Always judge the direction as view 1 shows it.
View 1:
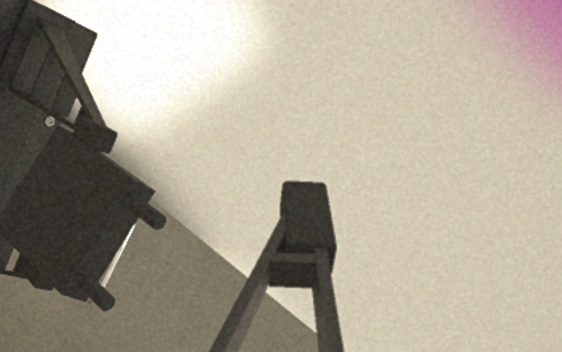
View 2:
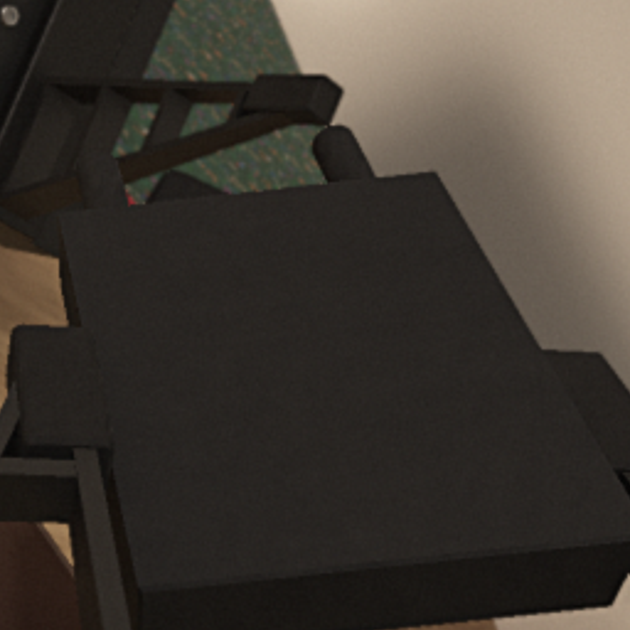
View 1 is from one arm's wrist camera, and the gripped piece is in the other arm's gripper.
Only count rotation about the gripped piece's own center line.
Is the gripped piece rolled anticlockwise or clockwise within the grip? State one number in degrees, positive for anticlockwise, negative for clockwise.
-9
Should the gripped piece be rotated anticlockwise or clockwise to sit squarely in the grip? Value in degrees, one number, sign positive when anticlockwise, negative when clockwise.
9
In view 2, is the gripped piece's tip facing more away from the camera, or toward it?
Away
